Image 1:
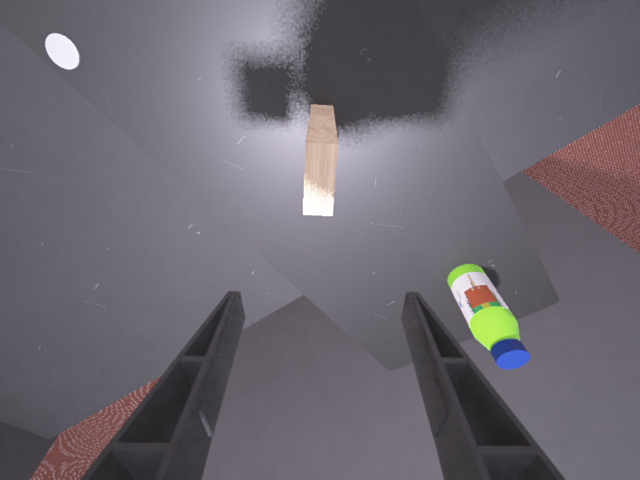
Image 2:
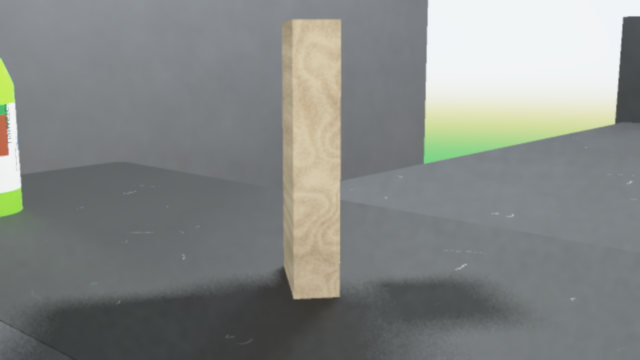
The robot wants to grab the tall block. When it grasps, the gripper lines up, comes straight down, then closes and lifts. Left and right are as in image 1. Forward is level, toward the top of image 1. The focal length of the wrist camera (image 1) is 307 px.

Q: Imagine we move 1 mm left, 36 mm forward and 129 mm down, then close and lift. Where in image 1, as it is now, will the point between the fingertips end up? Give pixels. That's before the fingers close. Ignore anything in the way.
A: [322, 123]

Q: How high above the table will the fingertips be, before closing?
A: 86 mm

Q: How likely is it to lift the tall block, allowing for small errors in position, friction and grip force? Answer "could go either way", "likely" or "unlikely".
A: could go either way

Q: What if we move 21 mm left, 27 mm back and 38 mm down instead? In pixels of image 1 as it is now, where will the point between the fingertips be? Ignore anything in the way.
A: [282, 288]

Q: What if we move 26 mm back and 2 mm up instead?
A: [322, 351]

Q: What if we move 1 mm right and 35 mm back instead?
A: [325, 361]

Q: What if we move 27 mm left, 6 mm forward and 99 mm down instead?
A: [280, 183]

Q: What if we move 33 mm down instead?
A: [323, 252]

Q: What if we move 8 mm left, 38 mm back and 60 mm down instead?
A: [310, 276]

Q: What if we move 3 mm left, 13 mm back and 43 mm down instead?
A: [317, 262]

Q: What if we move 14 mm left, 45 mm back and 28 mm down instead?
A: [296, 325]
